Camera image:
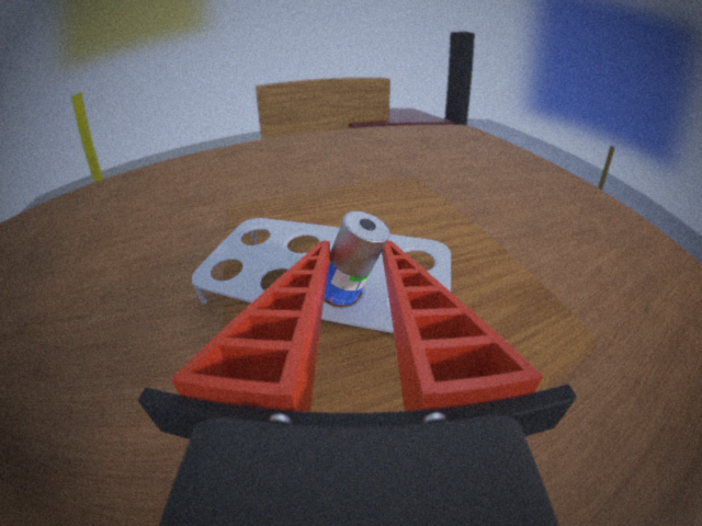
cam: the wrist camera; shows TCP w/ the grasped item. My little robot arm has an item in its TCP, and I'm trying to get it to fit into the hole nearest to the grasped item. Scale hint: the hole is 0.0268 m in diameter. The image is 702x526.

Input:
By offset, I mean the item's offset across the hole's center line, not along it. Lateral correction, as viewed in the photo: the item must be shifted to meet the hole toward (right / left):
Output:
Right

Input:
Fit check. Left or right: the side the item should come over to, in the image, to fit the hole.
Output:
Right

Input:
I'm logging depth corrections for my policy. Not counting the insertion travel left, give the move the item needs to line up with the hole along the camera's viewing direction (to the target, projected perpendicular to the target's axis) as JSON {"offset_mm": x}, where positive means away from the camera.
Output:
{"offset_mm": 4.3}

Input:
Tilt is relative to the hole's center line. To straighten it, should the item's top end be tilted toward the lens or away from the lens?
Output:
Away from the lens, 4 degrees.

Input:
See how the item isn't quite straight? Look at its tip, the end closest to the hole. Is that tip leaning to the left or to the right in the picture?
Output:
Left

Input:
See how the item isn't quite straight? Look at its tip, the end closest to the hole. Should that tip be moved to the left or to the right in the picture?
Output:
Right
